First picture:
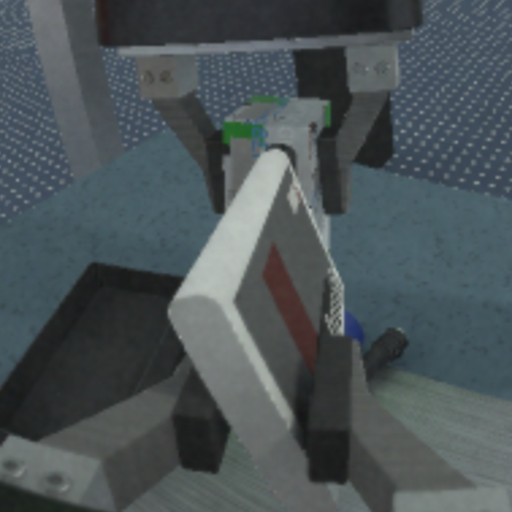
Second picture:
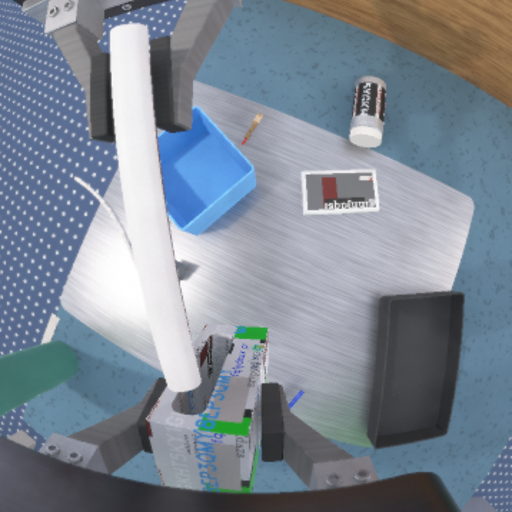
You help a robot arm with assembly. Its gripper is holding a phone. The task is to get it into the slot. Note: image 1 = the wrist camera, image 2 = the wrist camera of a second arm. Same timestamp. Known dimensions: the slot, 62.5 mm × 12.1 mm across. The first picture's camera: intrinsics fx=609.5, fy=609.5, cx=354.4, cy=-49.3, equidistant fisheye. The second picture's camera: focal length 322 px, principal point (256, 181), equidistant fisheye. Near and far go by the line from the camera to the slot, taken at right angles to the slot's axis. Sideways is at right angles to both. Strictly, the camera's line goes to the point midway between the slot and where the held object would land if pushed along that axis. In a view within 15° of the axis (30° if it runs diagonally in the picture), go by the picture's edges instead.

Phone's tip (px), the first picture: (301, 229)
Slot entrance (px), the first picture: (280, 221)
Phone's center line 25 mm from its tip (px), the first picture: (295, 257)
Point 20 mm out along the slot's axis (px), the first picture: (267, 245)
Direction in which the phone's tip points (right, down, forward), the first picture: [0.00, 0.08, 1.00]
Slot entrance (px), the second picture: (207, 366)
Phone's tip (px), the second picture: (178, 344)
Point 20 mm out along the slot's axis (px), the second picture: (205, 324)
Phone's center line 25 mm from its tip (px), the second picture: (165, 286)
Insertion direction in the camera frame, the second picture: [0.00, 1.00, 0.01]
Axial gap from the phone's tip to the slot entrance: 11 mm
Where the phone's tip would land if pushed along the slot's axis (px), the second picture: (181, 368)
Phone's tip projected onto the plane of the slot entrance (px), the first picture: (307, 216)
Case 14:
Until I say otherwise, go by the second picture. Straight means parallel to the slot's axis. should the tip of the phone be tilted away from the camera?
no
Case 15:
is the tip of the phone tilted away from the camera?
yes
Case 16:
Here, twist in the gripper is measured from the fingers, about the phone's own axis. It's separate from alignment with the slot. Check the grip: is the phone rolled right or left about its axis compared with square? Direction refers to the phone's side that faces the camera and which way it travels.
Right
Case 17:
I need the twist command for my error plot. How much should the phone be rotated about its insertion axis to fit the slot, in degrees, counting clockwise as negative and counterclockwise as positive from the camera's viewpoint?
-22°
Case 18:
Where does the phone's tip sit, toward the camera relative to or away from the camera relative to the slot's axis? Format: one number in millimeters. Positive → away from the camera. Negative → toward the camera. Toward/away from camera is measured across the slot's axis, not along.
0
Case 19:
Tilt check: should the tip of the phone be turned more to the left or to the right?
left
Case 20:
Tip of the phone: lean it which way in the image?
Left
